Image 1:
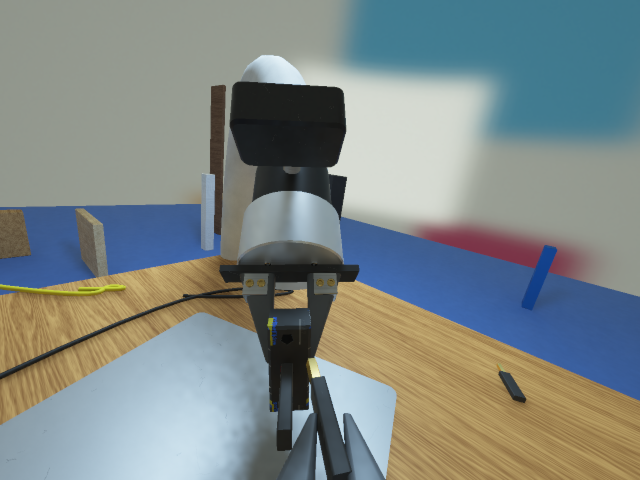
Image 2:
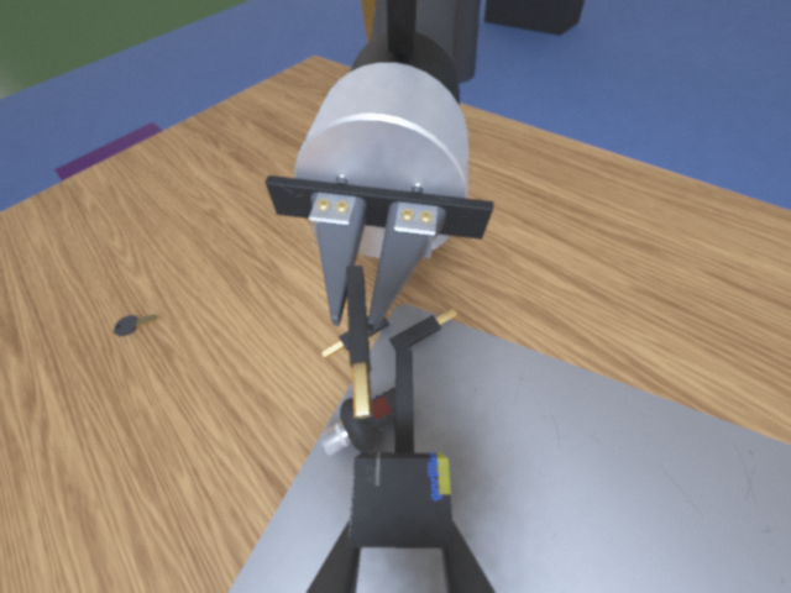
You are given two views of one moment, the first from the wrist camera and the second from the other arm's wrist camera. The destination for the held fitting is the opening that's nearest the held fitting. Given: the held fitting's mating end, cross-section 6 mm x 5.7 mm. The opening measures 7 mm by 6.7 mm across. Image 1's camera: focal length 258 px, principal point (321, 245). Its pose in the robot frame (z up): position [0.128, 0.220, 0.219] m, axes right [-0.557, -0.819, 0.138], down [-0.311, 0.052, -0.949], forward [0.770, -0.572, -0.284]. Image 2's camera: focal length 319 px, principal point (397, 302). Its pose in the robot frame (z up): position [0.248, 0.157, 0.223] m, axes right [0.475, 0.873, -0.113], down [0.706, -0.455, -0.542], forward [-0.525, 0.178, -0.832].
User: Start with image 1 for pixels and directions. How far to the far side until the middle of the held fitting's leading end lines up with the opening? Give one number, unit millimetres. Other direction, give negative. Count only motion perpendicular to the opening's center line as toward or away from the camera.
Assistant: -6

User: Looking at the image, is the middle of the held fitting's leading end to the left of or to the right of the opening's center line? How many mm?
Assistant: Right, 13 mm

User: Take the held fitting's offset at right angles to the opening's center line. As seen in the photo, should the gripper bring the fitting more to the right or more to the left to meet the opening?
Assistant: It should bring it more to the left.

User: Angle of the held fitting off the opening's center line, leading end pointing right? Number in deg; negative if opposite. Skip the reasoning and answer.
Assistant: -6.7
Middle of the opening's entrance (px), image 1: (287, 339)
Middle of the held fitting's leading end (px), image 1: (311, 361)
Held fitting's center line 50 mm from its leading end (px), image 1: (336, 465)
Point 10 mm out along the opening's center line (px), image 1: (286, 351)
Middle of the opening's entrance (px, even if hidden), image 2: (405, 455)
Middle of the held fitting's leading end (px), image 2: (363, 416)
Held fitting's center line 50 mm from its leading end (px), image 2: (356, 287)
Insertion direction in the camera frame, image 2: [-0.01, 0.84, -0.54]
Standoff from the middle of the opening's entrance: 12 mm
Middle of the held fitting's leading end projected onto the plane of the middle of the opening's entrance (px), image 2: (360, 457)
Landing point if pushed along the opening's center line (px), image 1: (310, 346)

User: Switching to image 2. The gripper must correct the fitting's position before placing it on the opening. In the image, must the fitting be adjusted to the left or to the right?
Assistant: To the right
